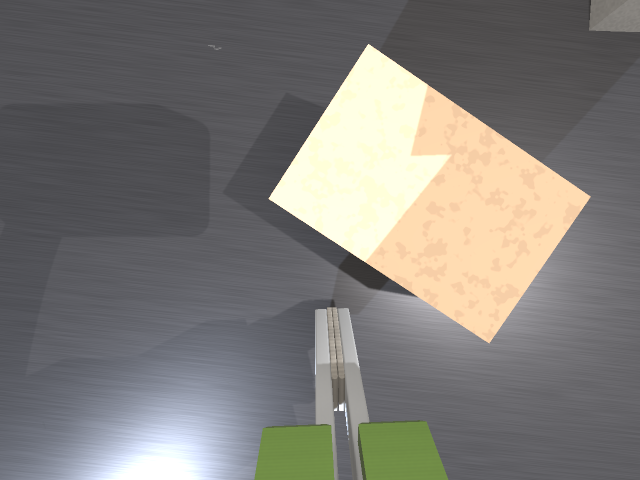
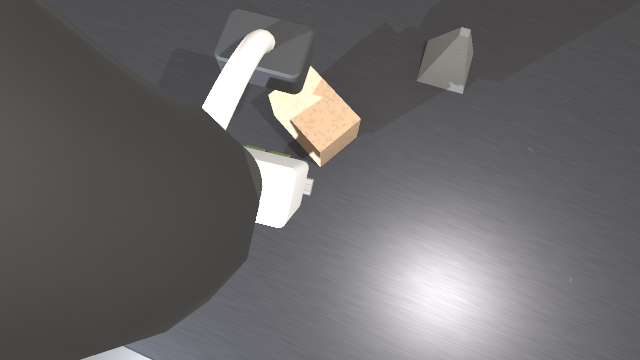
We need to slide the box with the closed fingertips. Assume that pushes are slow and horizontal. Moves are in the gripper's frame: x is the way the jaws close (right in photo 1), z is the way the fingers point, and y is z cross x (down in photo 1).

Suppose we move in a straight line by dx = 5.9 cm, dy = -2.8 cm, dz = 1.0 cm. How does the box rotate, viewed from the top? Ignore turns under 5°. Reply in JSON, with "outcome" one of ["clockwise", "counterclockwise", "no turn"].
{"outcome": "counterclockwise"}
